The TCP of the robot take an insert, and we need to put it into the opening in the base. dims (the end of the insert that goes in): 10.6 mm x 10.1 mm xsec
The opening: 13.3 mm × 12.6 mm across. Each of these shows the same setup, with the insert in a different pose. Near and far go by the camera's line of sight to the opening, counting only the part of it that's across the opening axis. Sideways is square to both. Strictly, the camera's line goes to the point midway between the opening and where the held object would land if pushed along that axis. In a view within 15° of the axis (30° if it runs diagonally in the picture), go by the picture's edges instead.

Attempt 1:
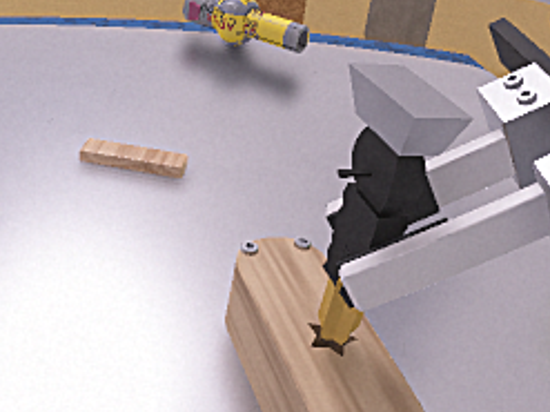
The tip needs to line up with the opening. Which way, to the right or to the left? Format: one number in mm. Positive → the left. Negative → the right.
0.3
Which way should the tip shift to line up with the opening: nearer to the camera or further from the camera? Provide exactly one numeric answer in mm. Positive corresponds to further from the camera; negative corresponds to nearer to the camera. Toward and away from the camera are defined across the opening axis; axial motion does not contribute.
-0.2
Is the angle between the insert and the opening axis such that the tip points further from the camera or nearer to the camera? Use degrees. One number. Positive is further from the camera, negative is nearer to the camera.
0
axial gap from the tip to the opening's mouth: 1.1 mm

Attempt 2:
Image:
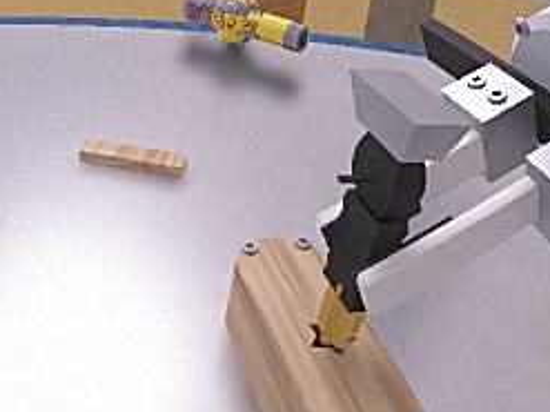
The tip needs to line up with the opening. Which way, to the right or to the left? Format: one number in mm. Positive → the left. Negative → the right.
0.6
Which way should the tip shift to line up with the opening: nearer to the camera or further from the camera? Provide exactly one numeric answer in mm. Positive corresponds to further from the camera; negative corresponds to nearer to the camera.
0.4
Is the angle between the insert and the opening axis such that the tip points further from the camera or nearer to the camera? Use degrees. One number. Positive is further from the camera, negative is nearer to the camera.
0
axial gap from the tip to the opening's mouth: 0.2 mm

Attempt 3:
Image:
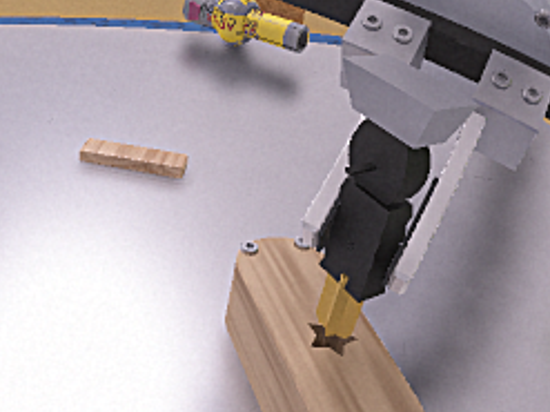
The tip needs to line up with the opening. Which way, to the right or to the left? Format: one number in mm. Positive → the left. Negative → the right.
0.0
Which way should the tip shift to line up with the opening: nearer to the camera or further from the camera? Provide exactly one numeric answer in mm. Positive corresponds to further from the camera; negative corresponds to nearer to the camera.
0.0
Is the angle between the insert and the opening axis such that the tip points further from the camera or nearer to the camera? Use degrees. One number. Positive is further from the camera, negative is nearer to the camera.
-1
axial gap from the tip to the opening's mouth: 2.9 mm

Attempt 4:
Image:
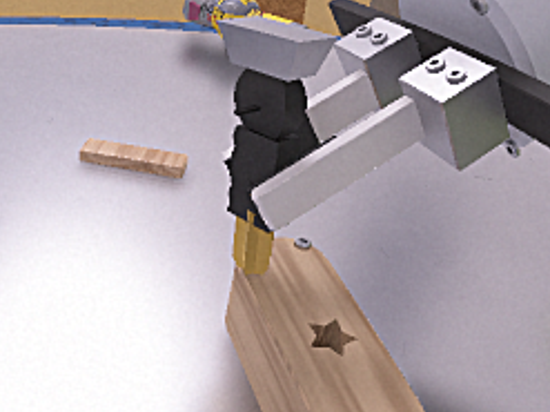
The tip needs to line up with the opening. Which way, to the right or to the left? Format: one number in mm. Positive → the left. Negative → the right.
-24.2
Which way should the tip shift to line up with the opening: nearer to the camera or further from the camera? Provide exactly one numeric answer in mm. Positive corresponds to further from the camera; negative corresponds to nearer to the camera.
-16.2
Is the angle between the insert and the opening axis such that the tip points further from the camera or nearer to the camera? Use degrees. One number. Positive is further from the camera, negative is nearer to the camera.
-5
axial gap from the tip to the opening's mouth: 1.1 mm

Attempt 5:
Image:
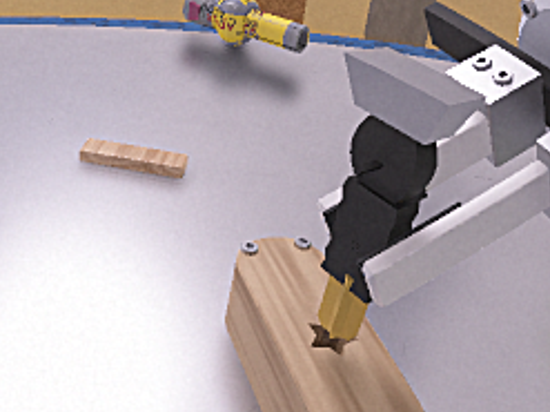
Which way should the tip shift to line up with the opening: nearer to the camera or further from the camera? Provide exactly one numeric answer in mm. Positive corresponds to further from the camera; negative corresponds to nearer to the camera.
3.2
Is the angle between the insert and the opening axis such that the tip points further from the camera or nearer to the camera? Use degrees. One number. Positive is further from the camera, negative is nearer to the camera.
-1
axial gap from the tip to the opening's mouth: 5.4 mm

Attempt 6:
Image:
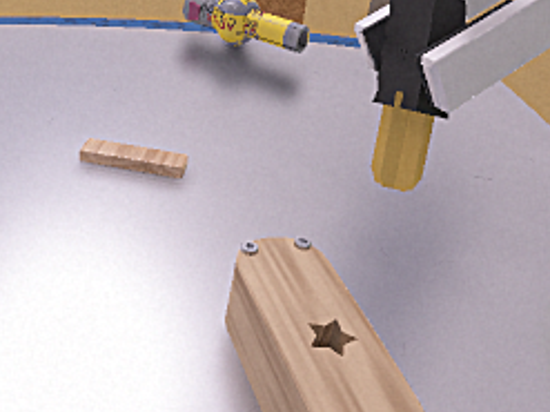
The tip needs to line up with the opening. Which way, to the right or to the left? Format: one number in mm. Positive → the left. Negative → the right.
2.6
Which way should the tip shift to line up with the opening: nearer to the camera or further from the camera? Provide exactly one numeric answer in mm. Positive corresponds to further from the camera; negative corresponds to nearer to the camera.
3.2
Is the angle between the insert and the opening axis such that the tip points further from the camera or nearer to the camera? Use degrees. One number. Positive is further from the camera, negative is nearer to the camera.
-20
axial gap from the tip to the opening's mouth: 45.1 mm

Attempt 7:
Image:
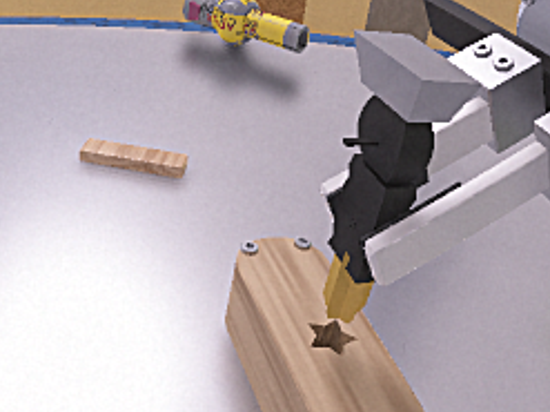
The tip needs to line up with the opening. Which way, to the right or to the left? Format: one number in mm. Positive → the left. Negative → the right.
0.0
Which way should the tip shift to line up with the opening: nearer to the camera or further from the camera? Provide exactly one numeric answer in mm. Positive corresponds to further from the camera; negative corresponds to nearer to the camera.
0.0
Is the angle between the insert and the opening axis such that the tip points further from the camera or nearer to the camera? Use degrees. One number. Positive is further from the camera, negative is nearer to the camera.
0
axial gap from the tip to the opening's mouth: 8.0 mm
